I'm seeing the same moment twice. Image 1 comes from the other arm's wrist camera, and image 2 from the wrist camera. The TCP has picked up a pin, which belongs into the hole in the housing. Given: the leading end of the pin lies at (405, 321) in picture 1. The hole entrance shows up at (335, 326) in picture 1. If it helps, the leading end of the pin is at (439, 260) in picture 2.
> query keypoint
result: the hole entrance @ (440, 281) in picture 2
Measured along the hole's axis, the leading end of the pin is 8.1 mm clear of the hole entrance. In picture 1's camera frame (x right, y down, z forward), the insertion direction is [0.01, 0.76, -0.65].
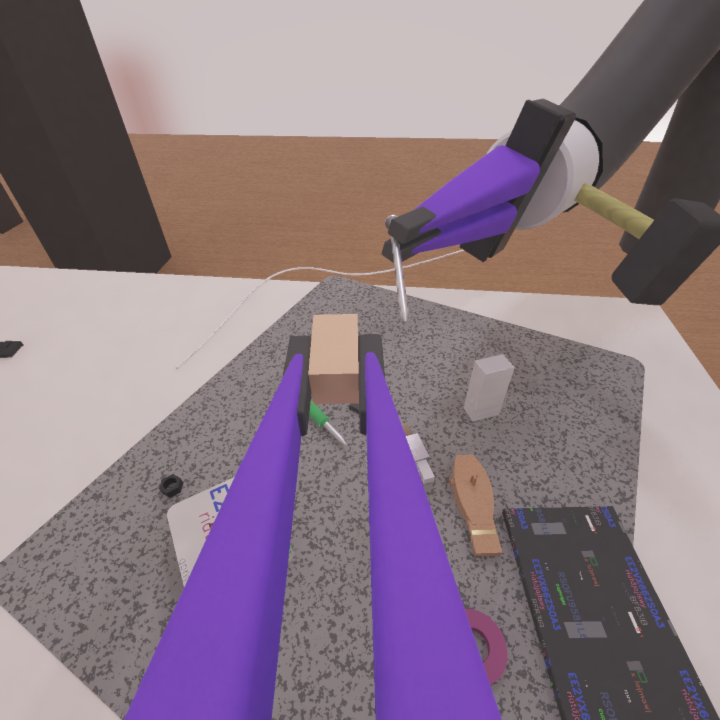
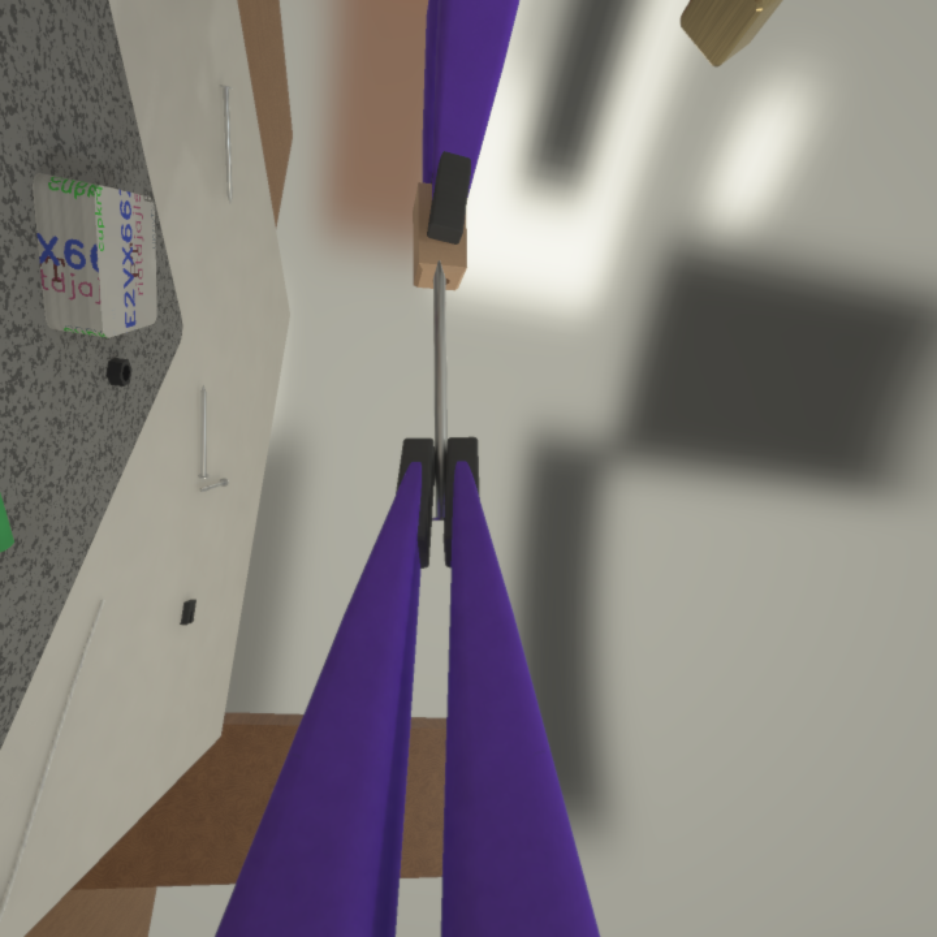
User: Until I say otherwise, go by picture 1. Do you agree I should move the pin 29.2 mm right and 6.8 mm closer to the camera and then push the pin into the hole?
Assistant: Not yet. That move goes the wrong way. Move the pin 29.2 mm left and 6.8 mm closer to the camera. Then push it straight in.
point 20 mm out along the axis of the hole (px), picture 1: (336, 295)
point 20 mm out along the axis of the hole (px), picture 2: (441, 333)
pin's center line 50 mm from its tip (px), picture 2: (440, 418)
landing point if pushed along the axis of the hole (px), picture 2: (438, 236)
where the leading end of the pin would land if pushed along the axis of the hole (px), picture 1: (407, 335)
